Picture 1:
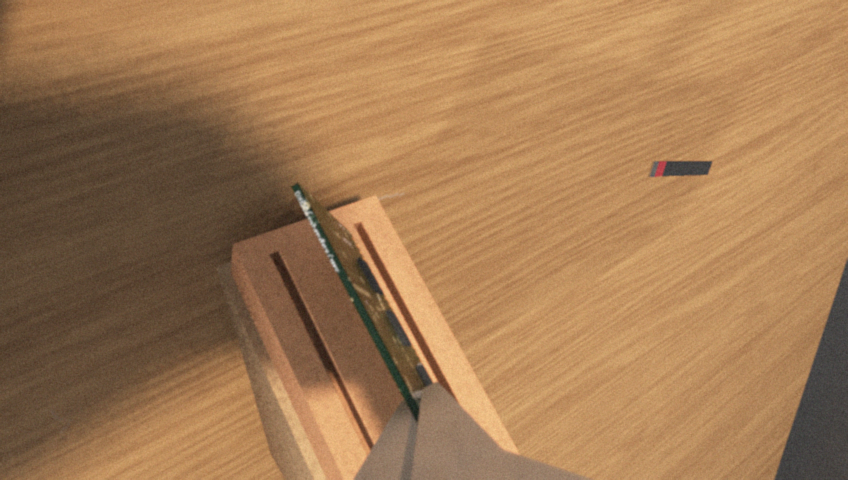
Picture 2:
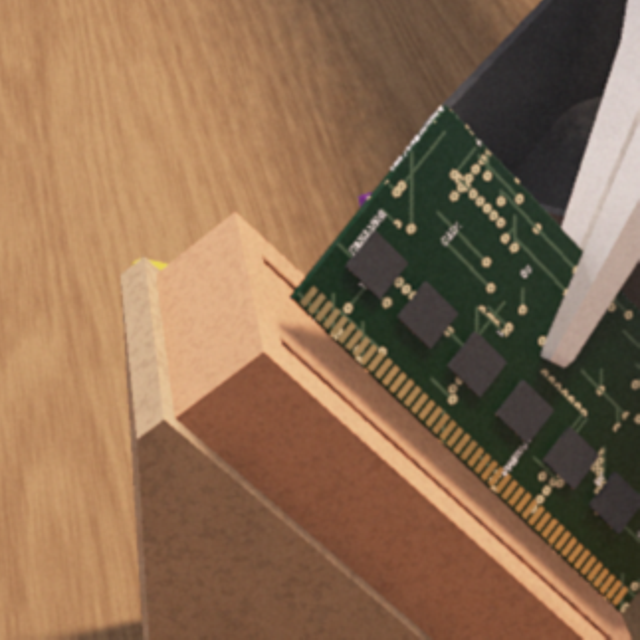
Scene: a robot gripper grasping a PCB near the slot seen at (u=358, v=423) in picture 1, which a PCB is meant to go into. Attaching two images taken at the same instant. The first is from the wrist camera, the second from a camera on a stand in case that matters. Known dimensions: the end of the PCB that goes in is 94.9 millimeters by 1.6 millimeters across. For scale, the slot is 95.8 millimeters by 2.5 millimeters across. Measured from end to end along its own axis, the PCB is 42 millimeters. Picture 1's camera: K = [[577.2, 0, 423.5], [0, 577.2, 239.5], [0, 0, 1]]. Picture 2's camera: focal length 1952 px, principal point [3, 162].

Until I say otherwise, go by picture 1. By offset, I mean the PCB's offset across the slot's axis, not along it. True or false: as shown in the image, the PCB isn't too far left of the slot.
True
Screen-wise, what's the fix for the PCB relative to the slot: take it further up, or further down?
Take it further down on the screen.
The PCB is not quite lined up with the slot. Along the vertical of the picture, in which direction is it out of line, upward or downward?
Upward
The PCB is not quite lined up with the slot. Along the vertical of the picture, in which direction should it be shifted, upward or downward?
Downward
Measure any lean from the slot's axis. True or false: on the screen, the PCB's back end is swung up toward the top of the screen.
False
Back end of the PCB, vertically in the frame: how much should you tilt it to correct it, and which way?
13°, up
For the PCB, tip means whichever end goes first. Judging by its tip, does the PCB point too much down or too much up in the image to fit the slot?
up
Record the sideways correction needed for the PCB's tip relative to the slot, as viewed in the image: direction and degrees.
Left, 25°
